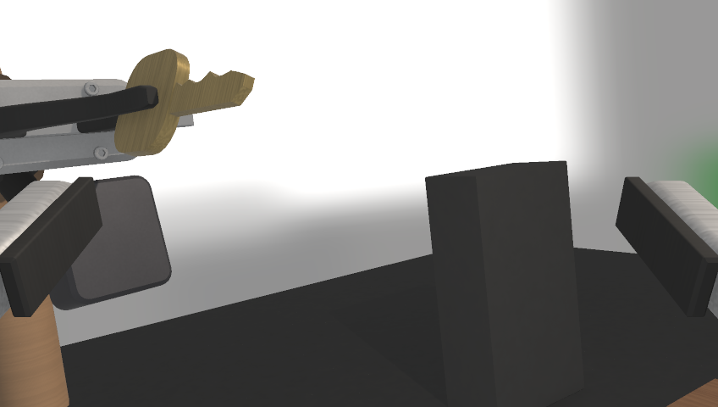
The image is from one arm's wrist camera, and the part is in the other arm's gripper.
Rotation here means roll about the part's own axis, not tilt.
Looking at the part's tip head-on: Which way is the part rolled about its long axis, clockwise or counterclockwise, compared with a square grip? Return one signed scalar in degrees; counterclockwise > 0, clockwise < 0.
-23
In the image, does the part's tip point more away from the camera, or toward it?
toward
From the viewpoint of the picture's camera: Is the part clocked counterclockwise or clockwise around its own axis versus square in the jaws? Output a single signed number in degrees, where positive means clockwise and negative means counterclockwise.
23
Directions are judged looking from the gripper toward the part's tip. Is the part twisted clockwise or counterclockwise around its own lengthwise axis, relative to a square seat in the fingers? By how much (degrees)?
counterclockwise, 23°
